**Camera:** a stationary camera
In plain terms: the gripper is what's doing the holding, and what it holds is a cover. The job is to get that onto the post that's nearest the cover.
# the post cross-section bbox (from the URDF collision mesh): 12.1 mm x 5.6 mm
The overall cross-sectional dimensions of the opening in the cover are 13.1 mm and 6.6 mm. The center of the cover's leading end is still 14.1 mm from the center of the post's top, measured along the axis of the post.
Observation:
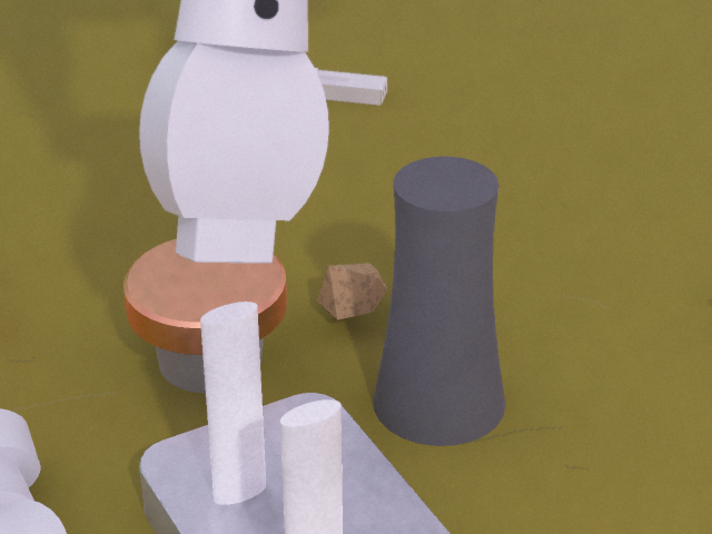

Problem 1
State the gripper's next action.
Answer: Swing the cover's top 8 deg left and 25 deg closer to the camera, pivoting on its lower end. Shift the cover 1.8 mm farther from the camera. Then slide it straight on.
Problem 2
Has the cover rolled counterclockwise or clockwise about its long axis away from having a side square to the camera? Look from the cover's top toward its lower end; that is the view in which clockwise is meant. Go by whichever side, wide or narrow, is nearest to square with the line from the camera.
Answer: counterclockwise
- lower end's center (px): [223, 258]
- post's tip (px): [229, 313]
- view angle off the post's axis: 54 deg
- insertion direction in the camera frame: [0.01, 0.82, 0.57]
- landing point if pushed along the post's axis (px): [227, 318]
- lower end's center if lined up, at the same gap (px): [225, 253]
